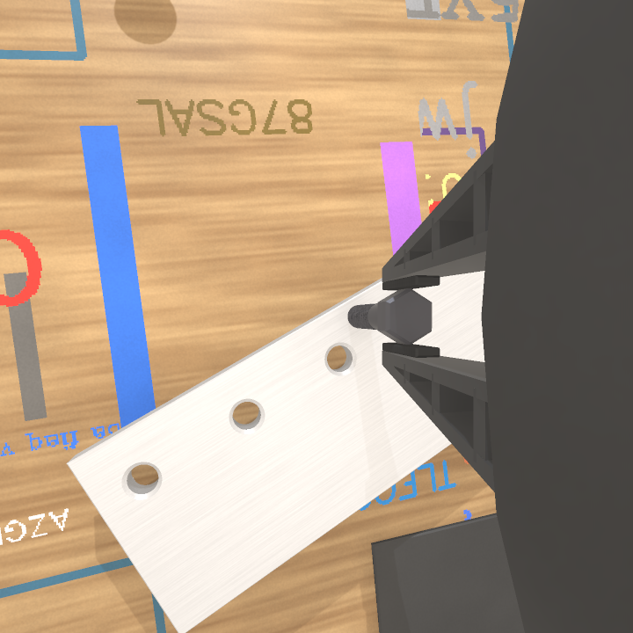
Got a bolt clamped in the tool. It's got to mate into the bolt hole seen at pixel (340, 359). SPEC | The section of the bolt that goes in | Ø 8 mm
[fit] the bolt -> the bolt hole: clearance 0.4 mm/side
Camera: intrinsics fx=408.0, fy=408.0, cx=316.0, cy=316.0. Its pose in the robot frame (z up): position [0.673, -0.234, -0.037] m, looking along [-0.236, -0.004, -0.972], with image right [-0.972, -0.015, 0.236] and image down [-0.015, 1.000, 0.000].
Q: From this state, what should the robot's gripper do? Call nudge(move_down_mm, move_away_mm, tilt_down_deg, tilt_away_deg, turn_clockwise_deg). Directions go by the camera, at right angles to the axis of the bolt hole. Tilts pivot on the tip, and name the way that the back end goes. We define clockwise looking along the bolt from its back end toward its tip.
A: nudge(14.9, -3.6, 0, 0, 0)
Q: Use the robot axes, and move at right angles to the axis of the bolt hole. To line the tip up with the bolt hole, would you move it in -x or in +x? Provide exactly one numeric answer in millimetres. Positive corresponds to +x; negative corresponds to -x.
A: 5.8
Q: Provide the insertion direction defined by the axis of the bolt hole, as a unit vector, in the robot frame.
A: [0.00, 0.00, -1.00]
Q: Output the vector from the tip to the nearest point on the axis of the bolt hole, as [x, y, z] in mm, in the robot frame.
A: [5.8, 14.2, 0.0]
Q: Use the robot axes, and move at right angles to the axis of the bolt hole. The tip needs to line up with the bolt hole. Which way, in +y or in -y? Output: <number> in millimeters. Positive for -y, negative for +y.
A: -14.2
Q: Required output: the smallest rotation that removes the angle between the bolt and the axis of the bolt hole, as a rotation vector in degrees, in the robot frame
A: [0, 0, 0]
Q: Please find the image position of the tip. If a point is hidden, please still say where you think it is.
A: (358, 316)
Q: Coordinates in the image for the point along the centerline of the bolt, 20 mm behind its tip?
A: (381, 316)
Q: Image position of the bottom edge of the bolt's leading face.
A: (356, 327)
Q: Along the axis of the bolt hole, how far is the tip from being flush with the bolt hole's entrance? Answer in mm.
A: 0.1 mm
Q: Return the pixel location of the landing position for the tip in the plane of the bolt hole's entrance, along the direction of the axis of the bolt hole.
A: (358, 316)
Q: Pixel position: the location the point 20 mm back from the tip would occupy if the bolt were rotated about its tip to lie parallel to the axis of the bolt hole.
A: (381, 316)
